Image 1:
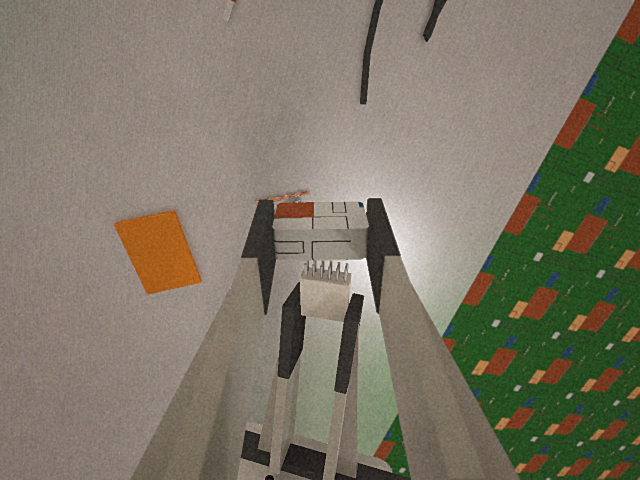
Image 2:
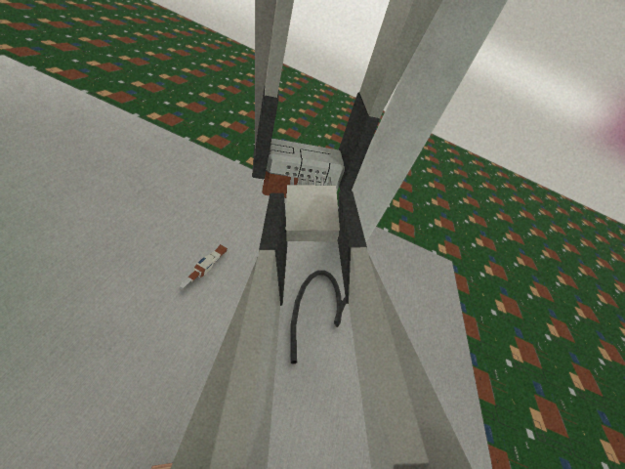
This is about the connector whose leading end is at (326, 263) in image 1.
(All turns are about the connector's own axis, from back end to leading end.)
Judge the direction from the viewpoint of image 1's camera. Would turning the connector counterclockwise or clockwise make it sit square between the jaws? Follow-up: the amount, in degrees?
Clockwise, 4 degrees

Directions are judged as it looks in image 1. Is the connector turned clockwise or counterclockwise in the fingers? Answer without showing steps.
Counterclockwise
